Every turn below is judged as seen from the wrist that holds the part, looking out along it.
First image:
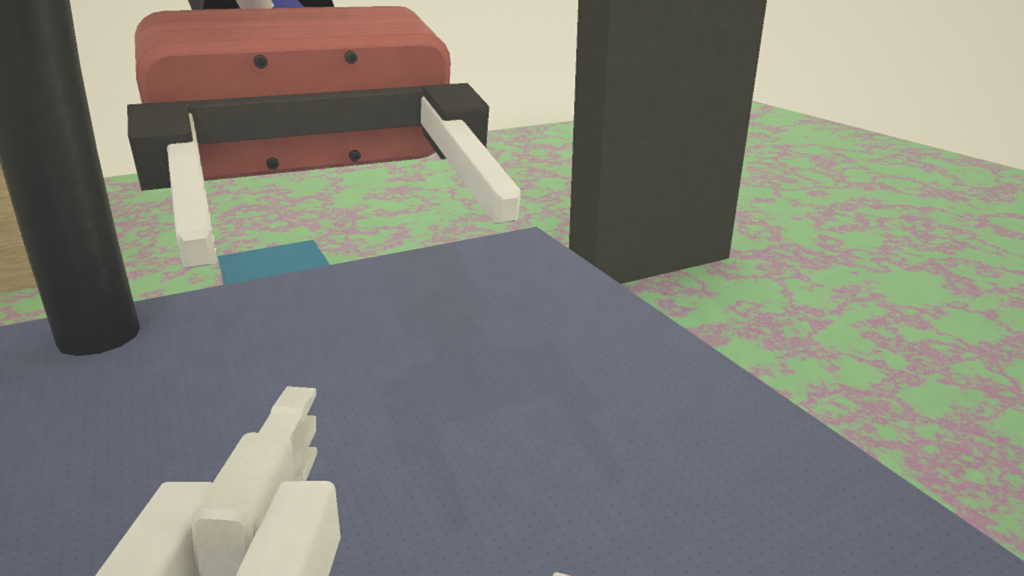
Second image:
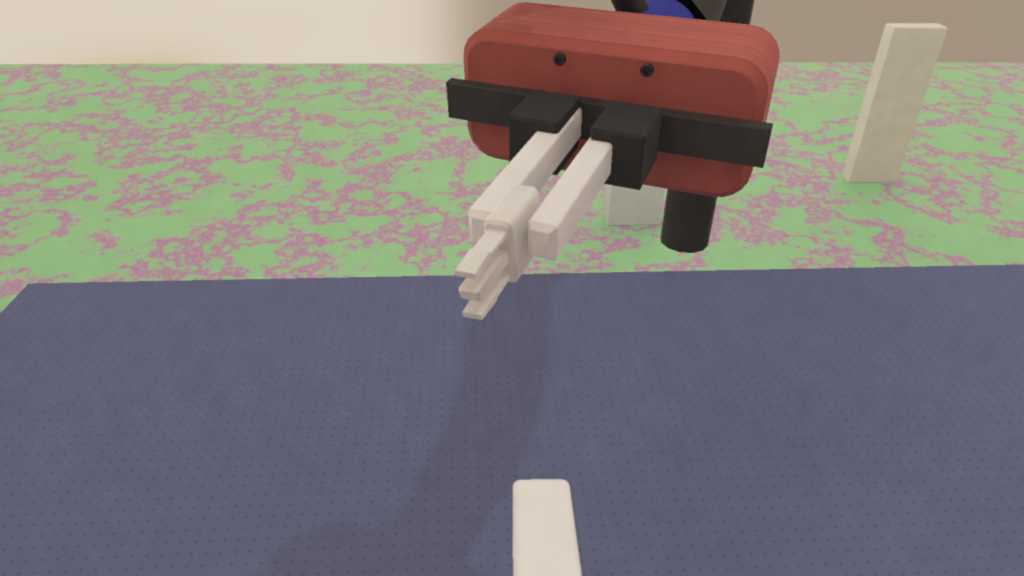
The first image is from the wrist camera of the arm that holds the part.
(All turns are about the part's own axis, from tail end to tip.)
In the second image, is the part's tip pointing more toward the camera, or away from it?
toward

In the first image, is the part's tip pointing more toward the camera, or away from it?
away

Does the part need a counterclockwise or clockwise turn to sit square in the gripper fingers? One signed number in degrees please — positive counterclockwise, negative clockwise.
5
